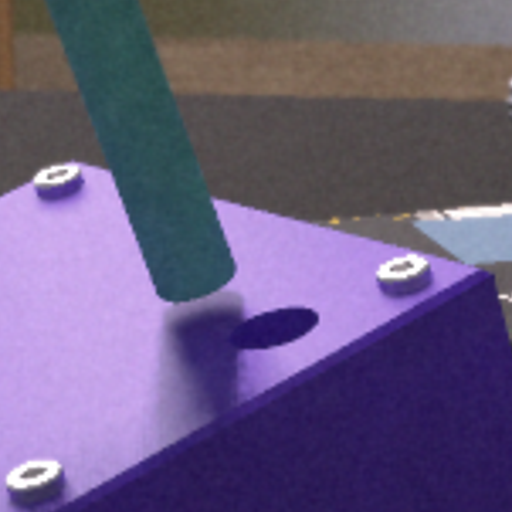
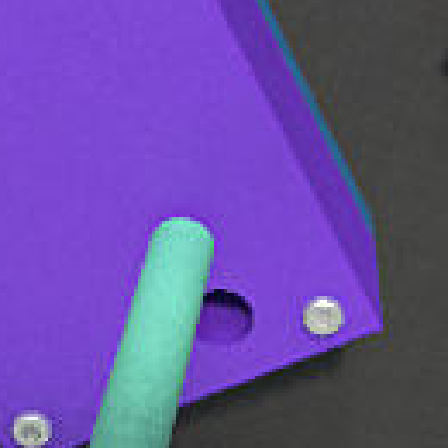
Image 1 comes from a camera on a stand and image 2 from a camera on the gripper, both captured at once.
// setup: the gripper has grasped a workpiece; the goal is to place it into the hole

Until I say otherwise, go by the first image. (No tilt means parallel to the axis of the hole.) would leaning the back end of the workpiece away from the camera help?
yes
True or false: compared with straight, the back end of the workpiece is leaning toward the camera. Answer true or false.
true
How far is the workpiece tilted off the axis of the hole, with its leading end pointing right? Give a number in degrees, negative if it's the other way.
4.4
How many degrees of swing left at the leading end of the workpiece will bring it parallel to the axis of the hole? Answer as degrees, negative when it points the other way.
4.4
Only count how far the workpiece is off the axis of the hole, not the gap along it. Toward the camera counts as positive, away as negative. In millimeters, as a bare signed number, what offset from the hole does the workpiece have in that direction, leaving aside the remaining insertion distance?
-10.5
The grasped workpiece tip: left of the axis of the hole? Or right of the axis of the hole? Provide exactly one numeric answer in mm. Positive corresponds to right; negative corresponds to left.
-5.4
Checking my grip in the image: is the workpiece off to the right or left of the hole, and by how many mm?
Left, 5.4 mm
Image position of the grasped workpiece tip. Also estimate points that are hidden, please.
[196, 280]
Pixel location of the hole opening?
[274, 328]
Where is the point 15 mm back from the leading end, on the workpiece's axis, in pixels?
[142, 135]
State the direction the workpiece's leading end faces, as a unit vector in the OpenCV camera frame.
[0.25, 0.86, 0.44]
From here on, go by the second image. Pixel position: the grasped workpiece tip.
[182, 245]
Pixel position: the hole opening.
[220, 318]
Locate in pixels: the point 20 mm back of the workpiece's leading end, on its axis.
[155, 345]
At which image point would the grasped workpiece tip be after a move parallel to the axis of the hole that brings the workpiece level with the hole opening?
[183, 237]
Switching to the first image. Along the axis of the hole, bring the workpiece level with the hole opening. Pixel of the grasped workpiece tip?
[202, 300]
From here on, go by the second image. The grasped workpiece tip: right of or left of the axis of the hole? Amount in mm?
5.3 mm left
